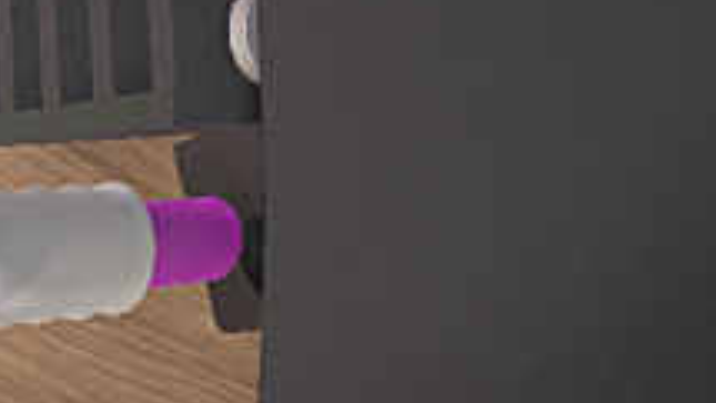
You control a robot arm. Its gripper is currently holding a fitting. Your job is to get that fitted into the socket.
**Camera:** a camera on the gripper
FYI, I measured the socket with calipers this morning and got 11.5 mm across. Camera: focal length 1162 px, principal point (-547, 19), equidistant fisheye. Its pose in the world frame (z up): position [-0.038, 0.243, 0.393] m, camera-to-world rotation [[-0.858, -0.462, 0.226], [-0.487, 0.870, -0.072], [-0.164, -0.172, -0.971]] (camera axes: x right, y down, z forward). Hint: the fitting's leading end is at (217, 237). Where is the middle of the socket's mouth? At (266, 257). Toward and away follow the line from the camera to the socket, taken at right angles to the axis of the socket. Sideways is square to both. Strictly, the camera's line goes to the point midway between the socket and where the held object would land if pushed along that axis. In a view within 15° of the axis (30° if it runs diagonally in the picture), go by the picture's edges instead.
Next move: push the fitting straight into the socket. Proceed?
Not yet. Swing the fitting's back end 11.6° down in the image and 7.9° away from the camera, pivoting on its tip. Shift the fitting 5.2 mm down in the image and 3.3 mm towards the camera. Then push it straight in.

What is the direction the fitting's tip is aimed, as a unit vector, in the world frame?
[-0.83, -0.47, -0.29]

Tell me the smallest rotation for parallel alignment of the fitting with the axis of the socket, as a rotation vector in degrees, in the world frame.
[-6, 2, 13]

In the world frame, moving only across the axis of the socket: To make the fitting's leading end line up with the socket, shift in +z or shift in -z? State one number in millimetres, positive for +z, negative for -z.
+4.2

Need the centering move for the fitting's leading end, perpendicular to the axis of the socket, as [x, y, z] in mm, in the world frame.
[-3.7, 2.6, 4.2]

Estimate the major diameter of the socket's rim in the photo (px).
85 px

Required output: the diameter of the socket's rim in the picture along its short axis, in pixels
53 px

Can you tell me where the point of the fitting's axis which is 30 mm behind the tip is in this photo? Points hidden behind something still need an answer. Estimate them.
(47, 254)

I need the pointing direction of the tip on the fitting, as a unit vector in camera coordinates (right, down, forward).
[0.99, 0.02, 0.13]

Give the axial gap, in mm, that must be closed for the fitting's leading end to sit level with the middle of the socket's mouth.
4.3 mm
